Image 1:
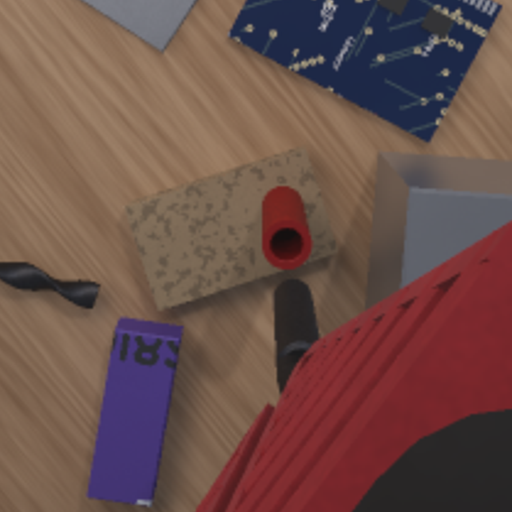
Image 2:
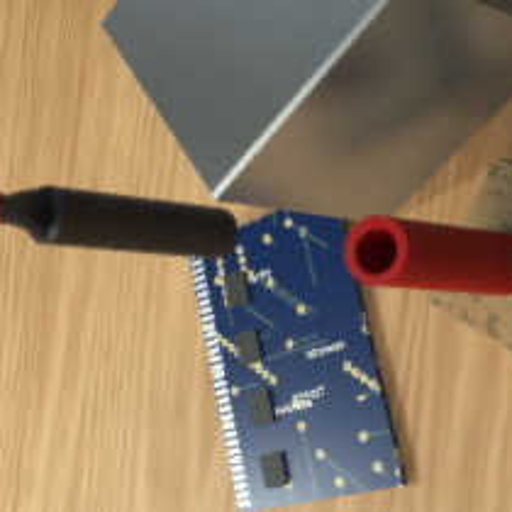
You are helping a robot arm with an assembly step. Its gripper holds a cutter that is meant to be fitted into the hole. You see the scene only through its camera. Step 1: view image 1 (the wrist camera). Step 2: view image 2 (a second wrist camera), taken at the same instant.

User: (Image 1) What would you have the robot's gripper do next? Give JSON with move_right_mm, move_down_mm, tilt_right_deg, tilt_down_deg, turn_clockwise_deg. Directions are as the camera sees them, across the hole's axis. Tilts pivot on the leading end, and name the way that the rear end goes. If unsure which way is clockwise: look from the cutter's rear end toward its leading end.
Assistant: {"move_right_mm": 0.0, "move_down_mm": 0.0, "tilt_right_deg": 0, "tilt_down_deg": 0, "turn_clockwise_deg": 0}
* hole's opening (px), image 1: [287, 244]
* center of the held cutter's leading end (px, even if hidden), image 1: [292, 296]
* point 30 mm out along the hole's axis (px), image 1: [291, 285]
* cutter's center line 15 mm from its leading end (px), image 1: [295, 325]
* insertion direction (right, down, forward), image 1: [-0.05, -0.04, 1.00]
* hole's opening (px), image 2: [375, 250]
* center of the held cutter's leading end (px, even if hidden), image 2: [221, 233]
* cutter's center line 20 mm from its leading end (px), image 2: [117, 222]
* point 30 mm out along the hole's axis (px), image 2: [252, 237]
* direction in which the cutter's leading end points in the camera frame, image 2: [0.80, 0.05, 0.60]
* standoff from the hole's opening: 37 mm
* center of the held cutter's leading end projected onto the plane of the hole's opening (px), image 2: [375, 250]
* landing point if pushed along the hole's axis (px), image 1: [286, 245]
